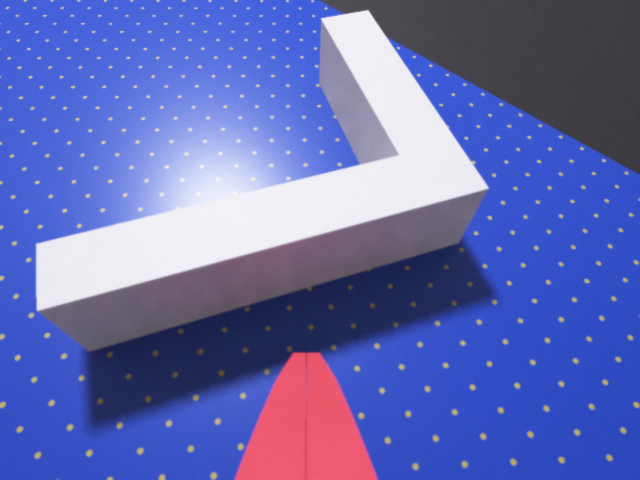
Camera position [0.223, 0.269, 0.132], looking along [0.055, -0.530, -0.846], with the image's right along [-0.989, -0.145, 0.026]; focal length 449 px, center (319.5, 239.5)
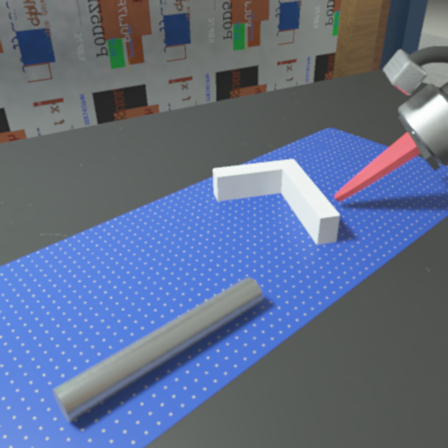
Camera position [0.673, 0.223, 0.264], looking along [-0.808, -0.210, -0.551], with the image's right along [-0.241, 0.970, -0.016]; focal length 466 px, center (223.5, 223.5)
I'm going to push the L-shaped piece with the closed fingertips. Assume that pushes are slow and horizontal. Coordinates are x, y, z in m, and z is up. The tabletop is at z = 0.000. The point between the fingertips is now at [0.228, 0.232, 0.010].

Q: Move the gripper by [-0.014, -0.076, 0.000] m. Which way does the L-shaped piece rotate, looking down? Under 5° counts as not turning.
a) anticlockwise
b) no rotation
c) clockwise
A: a

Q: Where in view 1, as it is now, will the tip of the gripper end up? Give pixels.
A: [379, 161]

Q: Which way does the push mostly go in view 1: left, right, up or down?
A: up

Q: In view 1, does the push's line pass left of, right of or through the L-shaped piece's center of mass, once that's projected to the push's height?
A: Right of it
